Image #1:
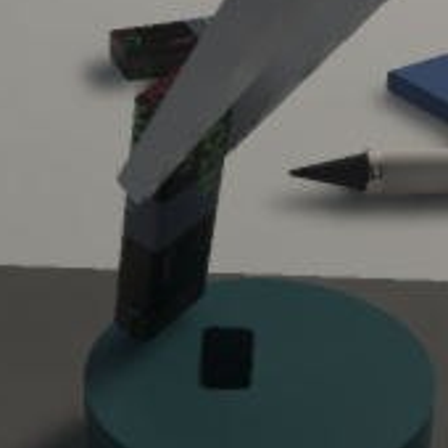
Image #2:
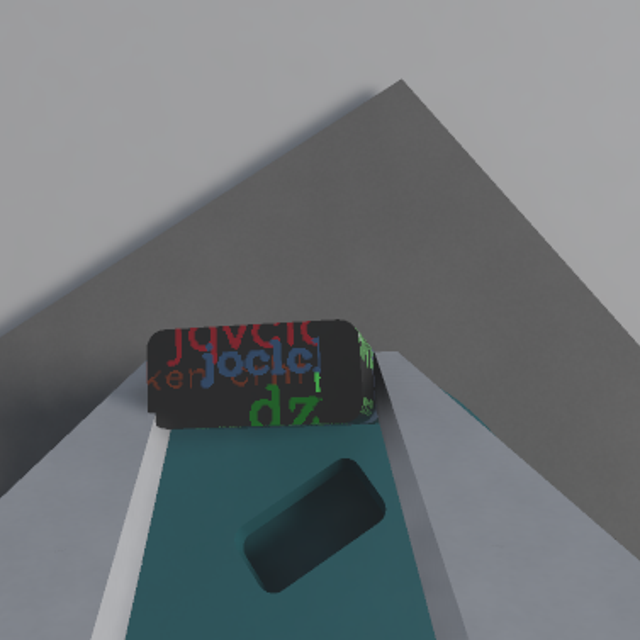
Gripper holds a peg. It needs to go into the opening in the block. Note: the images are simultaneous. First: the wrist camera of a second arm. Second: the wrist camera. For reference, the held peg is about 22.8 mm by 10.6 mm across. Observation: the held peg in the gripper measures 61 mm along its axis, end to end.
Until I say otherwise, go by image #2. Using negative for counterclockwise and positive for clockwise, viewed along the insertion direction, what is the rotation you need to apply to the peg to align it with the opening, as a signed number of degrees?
-33°
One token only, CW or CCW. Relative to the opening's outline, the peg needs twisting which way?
CCW
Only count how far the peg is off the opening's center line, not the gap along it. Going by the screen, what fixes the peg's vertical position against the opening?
Bring it lower
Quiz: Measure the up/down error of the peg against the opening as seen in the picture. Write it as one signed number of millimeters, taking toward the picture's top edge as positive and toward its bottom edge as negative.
+20.4 mm
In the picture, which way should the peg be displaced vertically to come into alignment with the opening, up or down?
Down
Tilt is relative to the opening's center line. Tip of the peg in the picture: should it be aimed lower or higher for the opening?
lower
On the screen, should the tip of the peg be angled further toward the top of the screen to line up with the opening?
No
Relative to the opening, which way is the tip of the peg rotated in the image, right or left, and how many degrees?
Right, 5 degrees
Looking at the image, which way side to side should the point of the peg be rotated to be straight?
Left
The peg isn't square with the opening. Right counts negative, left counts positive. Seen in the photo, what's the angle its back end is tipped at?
5°
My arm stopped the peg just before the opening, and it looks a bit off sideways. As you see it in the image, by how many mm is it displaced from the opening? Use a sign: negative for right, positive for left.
-2.3 mm
